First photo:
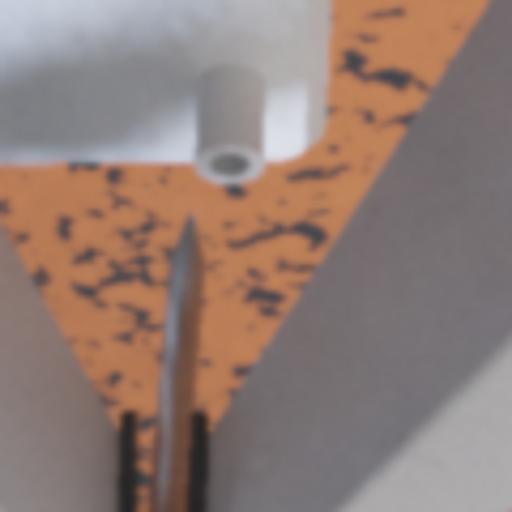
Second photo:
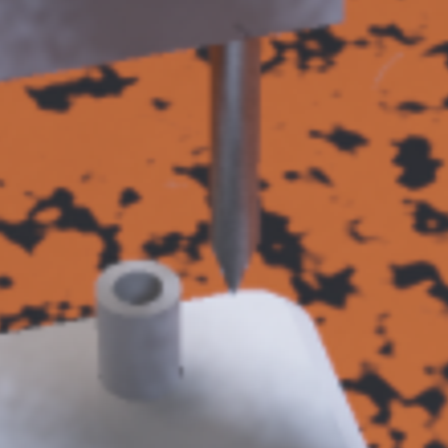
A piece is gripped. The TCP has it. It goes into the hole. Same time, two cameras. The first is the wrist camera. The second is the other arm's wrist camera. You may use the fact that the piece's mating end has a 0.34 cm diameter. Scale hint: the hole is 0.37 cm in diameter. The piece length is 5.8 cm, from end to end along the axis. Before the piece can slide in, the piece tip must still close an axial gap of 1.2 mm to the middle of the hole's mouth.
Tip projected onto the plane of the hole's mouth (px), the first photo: (191, 201)
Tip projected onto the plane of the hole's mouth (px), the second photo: (233, 305)

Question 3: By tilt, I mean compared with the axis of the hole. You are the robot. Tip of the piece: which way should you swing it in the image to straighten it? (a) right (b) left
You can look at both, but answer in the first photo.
b

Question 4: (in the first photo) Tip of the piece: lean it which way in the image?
Left
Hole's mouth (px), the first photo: (229, 165)
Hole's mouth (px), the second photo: (137, 287)
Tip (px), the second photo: (233, 293)
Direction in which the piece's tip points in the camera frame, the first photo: [0.08, -0.93, 0.35]

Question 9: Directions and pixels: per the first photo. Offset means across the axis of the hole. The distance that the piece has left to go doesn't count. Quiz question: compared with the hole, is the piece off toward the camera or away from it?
Away from it
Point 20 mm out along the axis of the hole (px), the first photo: (227, 372)
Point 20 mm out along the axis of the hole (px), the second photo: (131, 62)
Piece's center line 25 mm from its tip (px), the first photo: (171, 467)
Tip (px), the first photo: (191, 213)

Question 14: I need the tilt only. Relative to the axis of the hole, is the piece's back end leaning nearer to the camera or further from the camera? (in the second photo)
Nearer

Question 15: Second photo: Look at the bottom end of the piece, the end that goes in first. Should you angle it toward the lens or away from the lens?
toward
